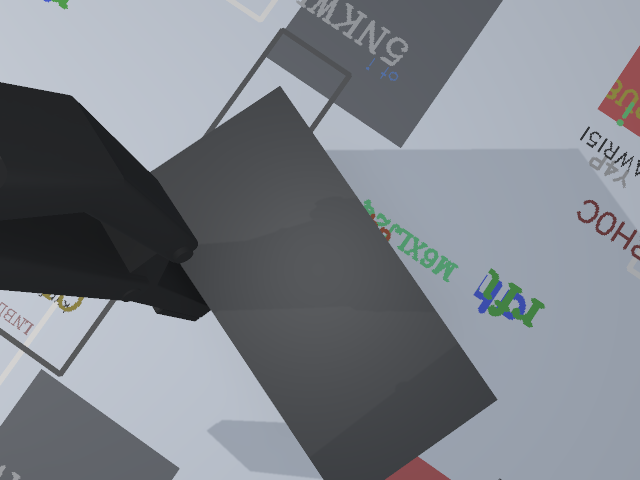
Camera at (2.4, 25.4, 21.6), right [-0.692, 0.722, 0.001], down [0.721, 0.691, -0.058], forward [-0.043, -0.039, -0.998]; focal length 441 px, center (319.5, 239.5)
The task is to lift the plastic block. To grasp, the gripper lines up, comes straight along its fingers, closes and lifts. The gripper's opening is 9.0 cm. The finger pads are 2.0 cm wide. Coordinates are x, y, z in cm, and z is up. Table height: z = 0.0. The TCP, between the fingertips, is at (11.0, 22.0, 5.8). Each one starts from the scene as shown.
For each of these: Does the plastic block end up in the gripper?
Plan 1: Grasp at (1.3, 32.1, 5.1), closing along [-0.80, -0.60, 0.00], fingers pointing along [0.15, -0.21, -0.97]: No
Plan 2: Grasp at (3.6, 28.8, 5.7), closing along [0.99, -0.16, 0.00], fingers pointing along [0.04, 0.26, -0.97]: Yes
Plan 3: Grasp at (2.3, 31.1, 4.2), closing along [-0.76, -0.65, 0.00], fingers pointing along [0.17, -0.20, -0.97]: No
